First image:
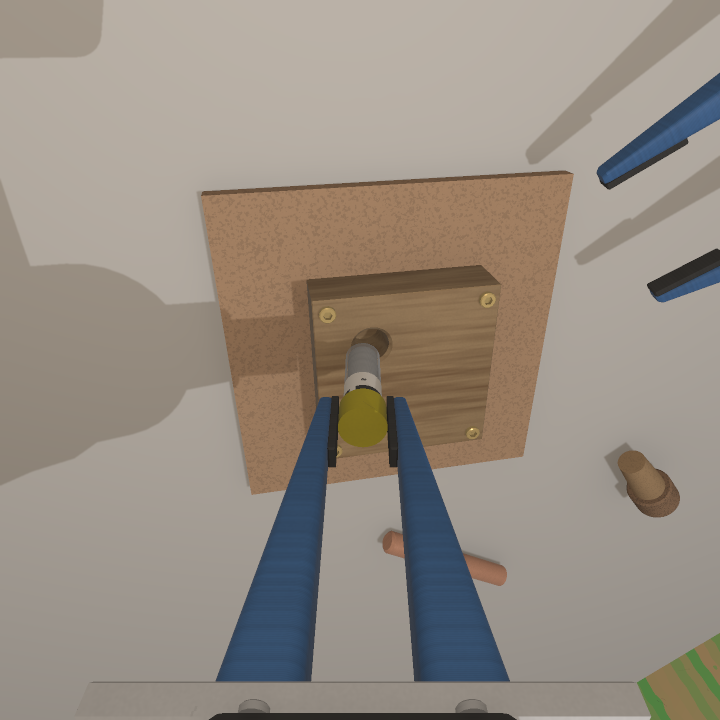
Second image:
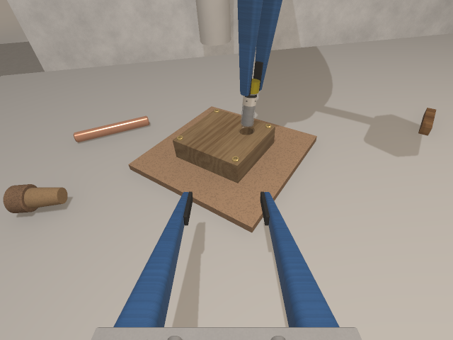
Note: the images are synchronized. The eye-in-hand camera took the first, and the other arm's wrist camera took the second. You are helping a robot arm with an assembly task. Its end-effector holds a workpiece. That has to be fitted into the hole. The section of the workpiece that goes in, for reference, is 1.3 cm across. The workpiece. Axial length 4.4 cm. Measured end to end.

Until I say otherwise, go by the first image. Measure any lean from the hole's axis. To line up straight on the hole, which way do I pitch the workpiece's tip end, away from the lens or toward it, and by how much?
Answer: Toward the lens, 3°
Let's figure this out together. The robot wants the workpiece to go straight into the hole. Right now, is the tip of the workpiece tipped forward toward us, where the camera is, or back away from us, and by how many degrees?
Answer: Back away from us, 3 degrees.
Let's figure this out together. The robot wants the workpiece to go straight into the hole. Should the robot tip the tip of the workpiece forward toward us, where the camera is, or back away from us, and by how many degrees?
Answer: Forward toward us, 3 degrees.
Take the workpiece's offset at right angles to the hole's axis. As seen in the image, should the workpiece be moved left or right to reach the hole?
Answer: Right
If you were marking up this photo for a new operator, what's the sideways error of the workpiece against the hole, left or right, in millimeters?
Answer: Left, 5 mm
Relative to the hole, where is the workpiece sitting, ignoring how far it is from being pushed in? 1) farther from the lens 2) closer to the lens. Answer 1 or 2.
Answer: 1
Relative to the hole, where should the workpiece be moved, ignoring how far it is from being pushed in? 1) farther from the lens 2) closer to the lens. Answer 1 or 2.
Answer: 2
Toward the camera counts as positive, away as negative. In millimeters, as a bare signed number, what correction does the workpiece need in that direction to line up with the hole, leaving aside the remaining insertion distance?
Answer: 1
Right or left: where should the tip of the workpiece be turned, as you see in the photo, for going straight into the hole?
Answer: left
